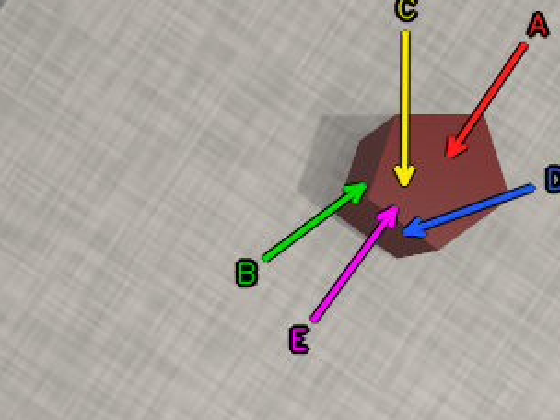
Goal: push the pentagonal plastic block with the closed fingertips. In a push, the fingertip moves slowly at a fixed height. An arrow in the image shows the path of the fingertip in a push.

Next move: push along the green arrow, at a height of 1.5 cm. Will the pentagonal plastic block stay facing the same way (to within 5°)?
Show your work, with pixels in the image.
The push goes from (265, 258) to (362, 186).
In the image, it goes mostly right.
The center of mass is at (416, 185). Projected to the push's height, it's at (412, 186).
The push's line passes above the center of mass.
Pushing right, above the center of mass, turns it clockwise.
Answer: No
